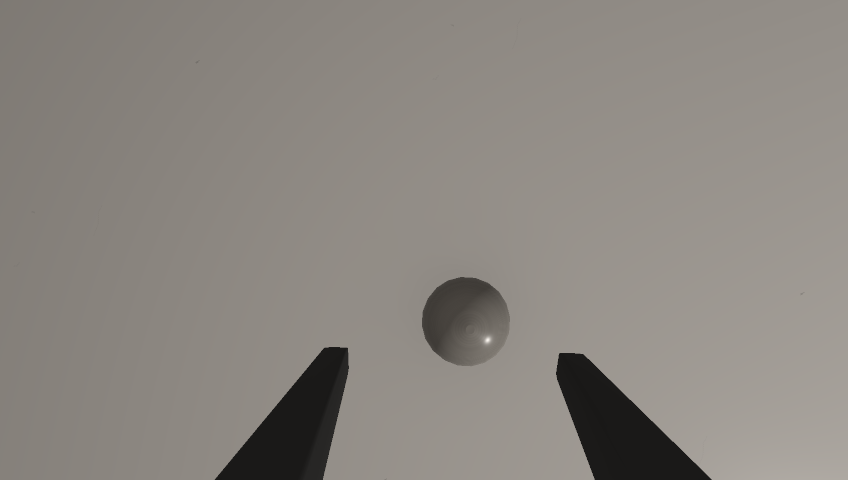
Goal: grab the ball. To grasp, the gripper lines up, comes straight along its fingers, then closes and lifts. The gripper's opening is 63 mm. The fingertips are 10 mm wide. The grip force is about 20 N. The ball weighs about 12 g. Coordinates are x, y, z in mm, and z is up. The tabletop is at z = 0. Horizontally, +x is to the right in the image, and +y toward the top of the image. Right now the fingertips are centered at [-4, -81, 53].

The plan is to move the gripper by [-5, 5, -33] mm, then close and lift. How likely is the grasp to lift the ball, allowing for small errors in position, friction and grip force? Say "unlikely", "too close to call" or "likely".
too close to call

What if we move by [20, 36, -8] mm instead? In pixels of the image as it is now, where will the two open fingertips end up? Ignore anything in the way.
[413, 238] and [611, 243]

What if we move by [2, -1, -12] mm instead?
[361, 352] and [552, 357]

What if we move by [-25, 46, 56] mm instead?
[154, 182] and [512, 192]

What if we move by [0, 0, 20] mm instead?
[335, 379] and [580, 385]

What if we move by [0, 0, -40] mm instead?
[365, 331] and [526, 335]

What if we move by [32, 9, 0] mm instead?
[454, 328] and [663, 333]
